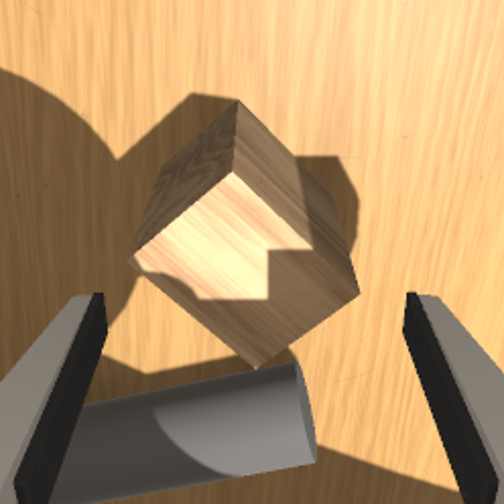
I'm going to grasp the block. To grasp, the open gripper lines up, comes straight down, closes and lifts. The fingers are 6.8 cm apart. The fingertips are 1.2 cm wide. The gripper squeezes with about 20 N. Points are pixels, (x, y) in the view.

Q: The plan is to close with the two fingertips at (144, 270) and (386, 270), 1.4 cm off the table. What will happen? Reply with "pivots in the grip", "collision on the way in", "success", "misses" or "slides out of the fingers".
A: slides out of the fingers
